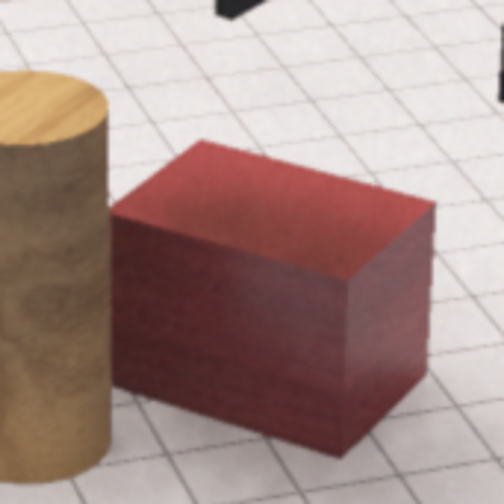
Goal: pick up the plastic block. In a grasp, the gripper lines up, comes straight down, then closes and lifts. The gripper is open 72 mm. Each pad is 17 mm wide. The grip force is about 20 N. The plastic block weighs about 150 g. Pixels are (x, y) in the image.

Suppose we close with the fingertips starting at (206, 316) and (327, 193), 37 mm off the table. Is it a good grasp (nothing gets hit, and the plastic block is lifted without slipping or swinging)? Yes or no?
Yes
